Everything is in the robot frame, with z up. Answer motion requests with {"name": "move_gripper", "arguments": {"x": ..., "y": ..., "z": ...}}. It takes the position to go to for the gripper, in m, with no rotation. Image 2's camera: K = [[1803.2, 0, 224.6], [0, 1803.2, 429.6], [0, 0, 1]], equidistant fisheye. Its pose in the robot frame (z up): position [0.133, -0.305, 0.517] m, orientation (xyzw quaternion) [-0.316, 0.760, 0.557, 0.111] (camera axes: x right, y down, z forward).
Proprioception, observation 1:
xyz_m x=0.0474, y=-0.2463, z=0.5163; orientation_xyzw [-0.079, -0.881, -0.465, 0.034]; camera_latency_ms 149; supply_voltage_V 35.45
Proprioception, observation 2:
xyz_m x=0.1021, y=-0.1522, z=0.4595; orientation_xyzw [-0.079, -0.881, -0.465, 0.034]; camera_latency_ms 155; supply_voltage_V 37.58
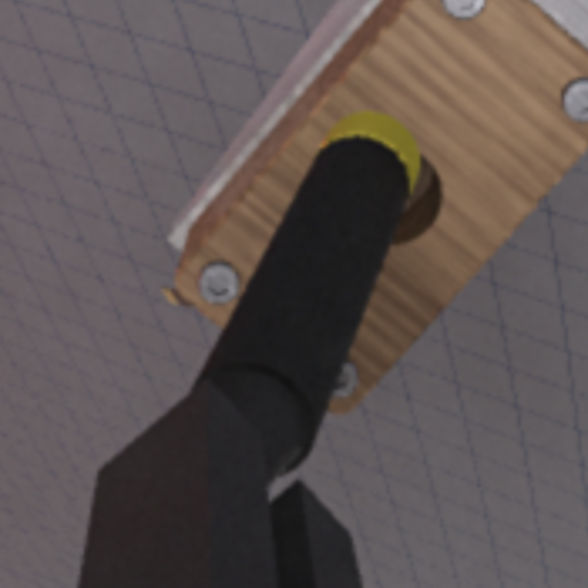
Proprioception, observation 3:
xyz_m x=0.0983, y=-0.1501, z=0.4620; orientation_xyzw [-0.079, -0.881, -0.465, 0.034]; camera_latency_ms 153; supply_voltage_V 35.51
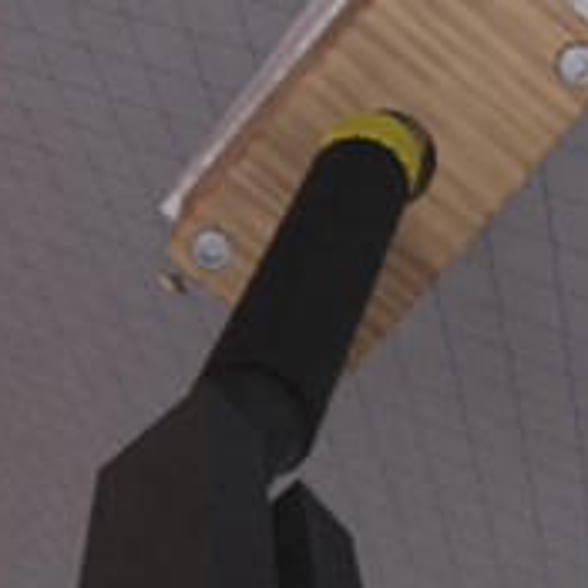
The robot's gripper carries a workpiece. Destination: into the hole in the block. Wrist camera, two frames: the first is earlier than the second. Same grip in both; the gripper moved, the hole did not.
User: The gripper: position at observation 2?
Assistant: x=0.1021, y=-0.1522, z=0.4595
